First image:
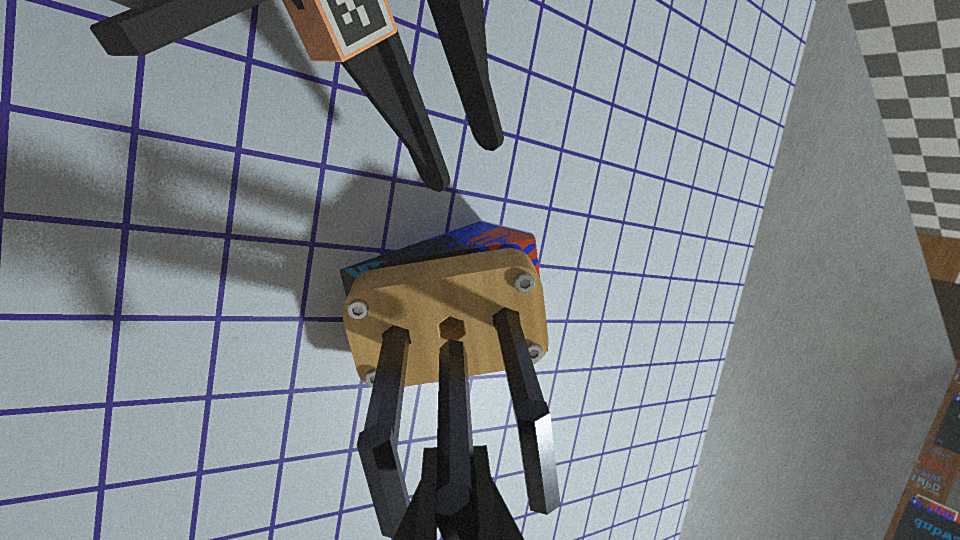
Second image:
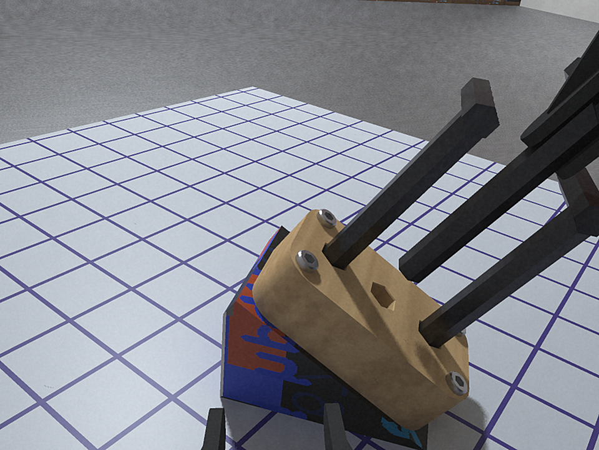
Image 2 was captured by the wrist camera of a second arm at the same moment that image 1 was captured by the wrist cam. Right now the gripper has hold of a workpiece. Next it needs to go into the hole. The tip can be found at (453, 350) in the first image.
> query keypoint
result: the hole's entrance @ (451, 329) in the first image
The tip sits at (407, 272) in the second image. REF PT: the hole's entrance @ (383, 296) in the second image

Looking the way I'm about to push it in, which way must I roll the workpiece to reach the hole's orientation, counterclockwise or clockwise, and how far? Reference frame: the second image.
Clockwise, 7.2°.

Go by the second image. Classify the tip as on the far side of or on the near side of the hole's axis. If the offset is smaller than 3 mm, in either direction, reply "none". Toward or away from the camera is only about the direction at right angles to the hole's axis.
none
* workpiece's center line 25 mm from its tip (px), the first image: (454, 398)
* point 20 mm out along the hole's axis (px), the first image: (453, 362)
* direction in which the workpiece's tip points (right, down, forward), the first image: [-0.06, -0.36, 0.93]
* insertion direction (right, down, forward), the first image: [-0.07, -0.35, 0.93]
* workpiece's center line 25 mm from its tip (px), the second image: (477, 213)
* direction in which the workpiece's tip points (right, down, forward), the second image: [-0.60, 0.63, 0.49]
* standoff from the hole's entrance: 9.4 mm
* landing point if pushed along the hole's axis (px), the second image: (384, 292)
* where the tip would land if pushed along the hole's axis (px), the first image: (452, 335)
